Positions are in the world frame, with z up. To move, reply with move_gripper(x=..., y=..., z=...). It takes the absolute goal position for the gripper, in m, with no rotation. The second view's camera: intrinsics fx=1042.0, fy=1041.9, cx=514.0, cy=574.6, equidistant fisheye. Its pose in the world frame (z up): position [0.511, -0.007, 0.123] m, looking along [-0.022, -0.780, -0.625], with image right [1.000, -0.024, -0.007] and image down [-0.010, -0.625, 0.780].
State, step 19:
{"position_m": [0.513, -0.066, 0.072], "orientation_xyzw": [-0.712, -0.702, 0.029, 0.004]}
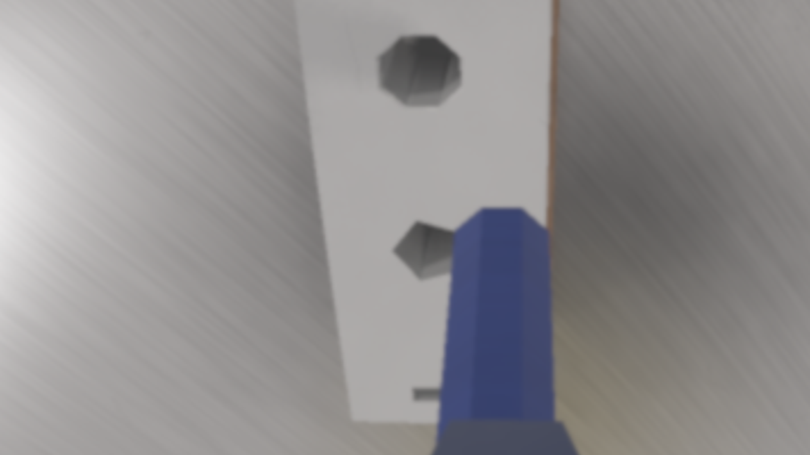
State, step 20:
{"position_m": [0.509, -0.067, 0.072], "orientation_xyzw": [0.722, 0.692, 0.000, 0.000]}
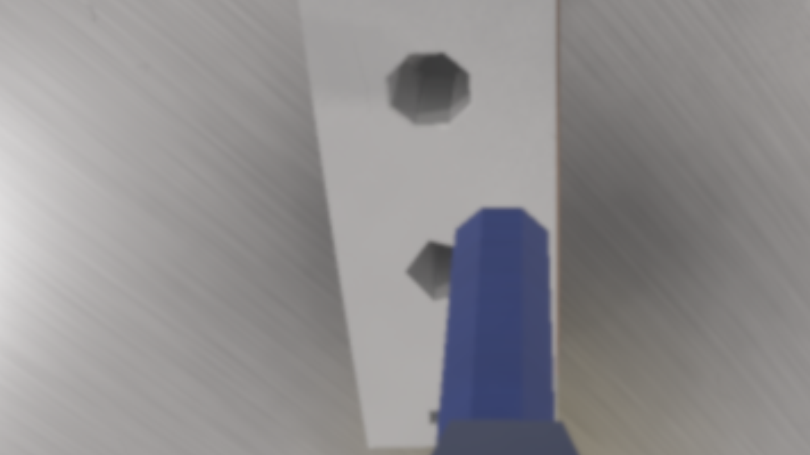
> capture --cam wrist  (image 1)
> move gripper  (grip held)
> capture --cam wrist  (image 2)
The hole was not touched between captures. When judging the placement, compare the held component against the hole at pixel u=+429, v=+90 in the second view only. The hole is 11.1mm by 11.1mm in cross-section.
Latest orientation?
[0.722, 0.692, 0.000, 0.000]
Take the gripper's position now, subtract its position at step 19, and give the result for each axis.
[-0.004, -0.001, 0.000]
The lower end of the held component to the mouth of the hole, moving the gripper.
move_gripper(x=0.498, y=-0.068, z=0.031)
